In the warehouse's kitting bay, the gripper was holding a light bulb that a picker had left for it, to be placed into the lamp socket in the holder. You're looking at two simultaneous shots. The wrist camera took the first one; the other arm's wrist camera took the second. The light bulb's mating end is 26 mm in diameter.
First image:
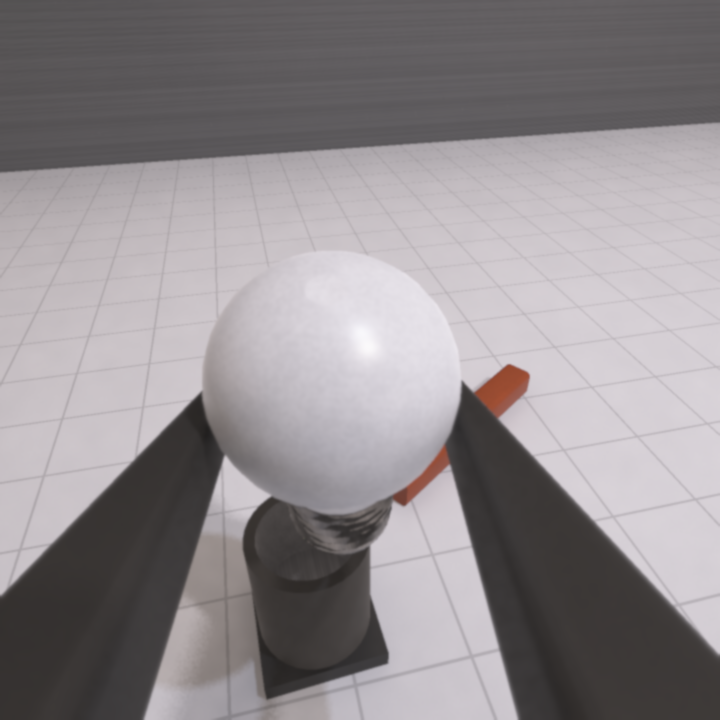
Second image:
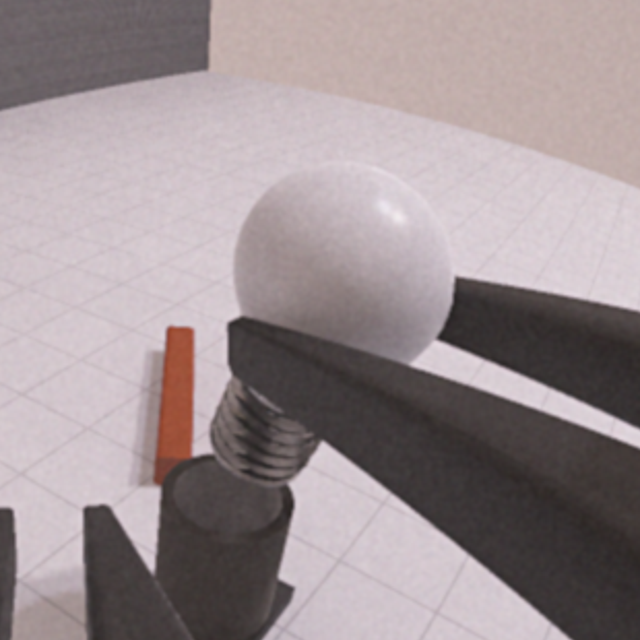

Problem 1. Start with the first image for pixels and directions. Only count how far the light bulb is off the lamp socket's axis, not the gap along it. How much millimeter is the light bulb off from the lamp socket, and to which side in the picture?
9 mm to the right

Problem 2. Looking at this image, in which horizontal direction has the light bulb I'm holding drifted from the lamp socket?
To the right.

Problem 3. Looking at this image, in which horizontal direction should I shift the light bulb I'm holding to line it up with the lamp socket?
To the left.

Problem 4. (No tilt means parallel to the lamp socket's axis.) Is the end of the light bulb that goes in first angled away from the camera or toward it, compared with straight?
away

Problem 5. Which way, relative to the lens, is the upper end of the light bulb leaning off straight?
Toward the lens

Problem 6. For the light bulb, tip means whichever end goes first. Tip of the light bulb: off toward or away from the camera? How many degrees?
Away, 16°
